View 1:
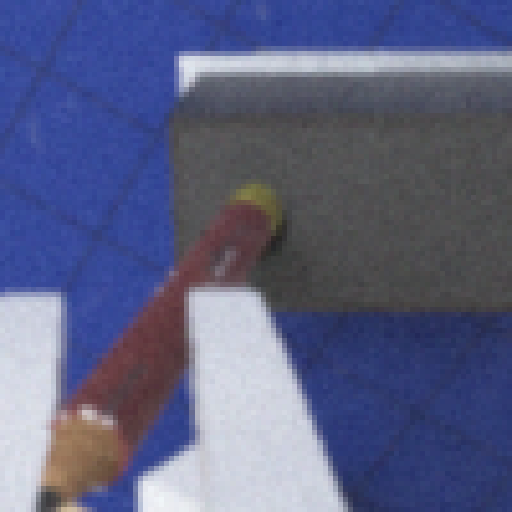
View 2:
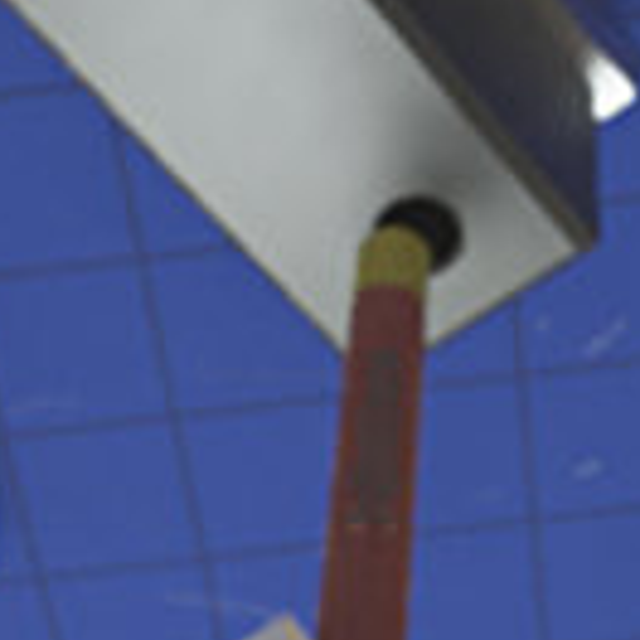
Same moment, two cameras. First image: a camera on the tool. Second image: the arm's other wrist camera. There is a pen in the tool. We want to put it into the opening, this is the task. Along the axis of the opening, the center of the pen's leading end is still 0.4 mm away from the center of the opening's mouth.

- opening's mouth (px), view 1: (256, 228)
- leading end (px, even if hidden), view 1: (257, 209)
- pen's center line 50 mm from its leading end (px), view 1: (177, 321)
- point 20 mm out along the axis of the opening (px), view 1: (243, 273)
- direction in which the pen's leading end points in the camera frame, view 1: [0.24, -0.23, 0.94]
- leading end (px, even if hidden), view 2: (393, 253)
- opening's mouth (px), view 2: (418, 237)
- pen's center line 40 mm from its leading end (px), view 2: (369, 539)
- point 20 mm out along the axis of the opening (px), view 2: (403, 351)
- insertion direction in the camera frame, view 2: [0.08, -0.62, 0.78]
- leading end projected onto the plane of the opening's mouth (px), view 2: (393, 251)
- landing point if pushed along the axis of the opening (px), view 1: (257, 208)
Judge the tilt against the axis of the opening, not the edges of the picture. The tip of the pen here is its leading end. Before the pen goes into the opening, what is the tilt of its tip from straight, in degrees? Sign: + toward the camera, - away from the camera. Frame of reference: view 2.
+5°
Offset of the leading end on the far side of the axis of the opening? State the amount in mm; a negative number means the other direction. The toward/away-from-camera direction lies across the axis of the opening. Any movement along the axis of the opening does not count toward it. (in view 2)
2.0
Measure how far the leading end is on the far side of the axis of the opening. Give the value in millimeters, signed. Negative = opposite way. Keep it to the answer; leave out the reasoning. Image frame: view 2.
2.0
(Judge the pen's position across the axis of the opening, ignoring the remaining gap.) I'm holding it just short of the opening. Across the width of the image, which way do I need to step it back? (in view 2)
To the right.
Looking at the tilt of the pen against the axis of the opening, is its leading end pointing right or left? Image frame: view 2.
left
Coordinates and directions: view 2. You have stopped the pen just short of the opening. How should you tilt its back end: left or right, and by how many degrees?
Left, 2°
